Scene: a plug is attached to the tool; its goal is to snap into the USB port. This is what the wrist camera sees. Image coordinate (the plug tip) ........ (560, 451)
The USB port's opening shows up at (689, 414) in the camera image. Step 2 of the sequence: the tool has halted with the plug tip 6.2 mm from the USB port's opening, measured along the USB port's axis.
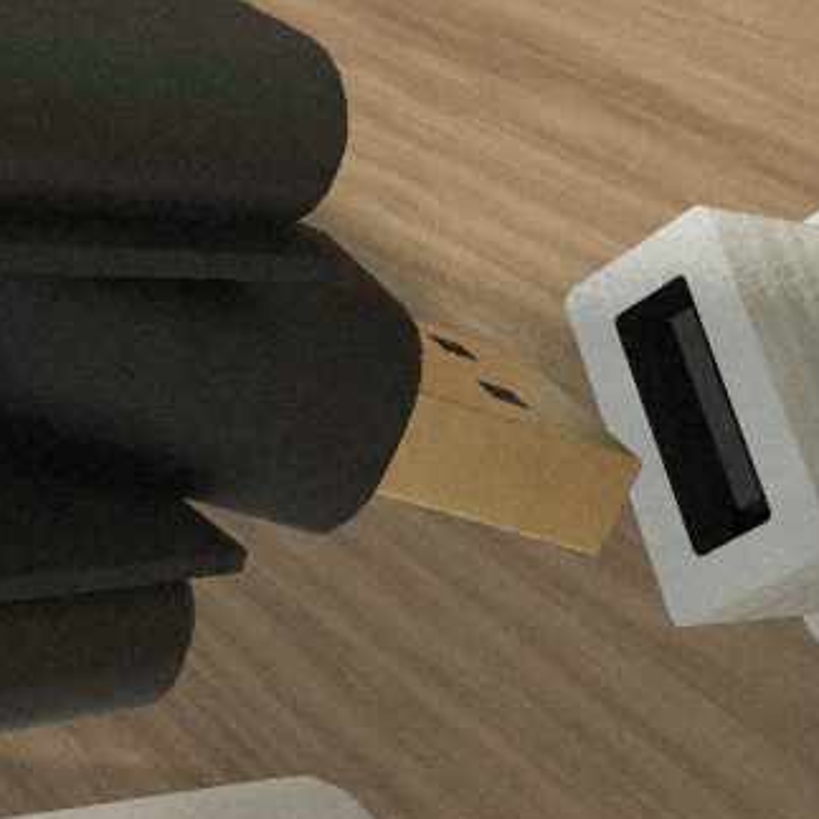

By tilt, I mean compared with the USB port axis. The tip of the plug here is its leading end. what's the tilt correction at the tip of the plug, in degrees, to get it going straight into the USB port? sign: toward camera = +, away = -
-13°

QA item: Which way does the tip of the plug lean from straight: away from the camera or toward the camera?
The tip leans 13° toward the camera.

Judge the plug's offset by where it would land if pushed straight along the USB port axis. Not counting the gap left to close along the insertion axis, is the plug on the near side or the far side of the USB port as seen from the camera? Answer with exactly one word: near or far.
far

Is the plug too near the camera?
No

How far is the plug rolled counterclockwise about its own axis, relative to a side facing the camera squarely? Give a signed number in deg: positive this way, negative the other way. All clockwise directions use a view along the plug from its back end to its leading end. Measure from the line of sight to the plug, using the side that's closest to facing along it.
-15

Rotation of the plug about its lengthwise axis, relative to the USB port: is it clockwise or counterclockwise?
counterclockwise

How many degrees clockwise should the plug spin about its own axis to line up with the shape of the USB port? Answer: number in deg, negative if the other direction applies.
39

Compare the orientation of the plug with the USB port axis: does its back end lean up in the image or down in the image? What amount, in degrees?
up, 14°

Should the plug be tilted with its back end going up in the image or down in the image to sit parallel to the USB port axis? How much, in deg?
down, 14°

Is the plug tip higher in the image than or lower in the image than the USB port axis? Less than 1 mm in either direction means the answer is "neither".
lower

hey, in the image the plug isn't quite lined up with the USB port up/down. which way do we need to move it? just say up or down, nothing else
up

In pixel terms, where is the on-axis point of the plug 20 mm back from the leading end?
(149, 320)

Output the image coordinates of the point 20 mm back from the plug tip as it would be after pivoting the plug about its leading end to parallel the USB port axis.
(189, 446)

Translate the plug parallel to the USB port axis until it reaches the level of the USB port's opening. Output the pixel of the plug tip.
(651, 452)
